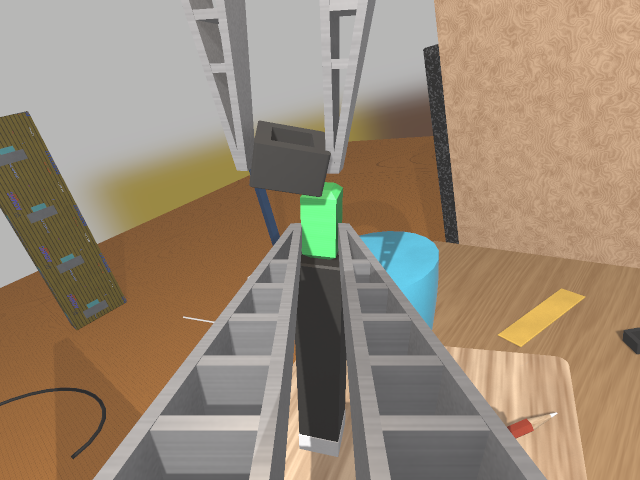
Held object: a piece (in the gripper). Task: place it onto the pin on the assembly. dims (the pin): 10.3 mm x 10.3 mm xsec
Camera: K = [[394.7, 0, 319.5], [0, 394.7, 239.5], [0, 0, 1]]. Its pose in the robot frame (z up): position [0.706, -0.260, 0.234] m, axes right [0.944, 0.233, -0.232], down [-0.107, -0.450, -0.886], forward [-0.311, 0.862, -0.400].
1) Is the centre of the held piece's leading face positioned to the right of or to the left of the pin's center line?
Left

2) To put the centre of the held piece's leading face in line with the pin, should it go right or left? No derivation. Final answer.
Right

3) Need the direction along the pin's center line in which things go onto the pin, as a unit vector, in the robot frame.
[-0.23, 0.00, -0.97]

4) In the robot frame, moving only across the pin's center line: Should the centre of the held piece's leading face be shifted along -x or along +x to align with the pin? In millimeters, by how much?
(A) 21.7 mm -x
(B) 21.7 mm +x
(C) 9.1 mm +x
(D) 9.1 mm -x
C

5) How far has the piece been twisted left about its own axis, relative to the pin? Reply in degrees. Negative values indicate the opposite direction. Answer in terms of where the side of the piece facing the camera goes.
-18

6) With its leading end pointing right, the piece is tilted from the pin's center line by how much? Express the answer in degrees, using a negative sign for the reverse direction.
-11

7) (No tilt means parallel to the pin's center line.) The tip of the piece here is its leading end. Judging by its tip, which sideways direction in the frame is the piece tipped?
Left

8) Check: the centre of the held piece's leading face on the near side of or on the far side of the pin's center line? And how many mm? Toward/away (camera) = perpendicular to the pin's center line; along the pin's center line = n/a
1.5 mm to the near side

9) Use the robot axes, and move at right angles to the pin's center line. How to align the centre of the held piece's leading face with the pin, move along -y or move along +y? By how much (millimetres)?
4.2 mm +y

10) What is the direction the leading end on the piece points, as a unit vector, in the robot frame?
[-0.43, 0.02, -0.90]

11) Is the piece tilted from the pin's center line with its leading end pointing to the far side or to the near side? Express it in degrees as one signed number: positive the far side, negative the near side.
5

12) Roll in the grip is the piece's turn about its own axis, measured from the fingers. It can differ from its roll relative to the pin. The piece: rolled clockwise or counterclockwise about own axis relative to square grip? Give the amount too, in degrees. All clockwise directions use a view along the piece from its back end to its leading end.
18 deg counterclockwise
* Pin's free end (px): [322, 185]
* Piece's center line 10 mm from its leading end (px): [291, 143]
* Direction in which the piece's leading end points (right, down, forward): [-0.20, 0.83, 0.52]
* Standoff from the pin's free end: 3.0 mm
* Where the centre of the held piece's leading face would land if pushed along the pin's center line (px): [286, 188]
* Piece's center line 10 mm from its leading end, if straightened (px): [284, 141]
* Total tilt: 12 deg
